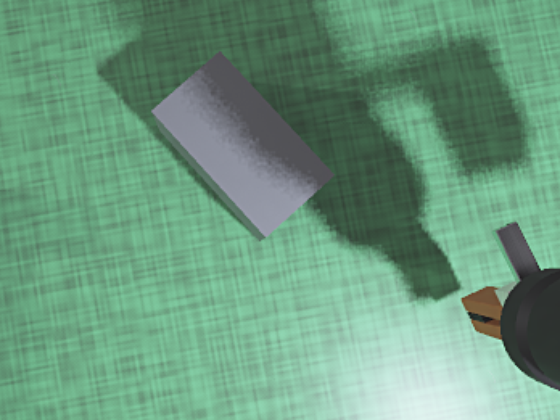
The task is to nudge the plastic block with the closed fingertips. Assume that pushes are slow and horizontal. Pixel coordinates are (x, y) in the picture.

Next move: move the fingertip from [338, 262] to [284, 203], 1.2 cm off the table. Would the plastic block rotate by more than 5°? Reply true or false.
false
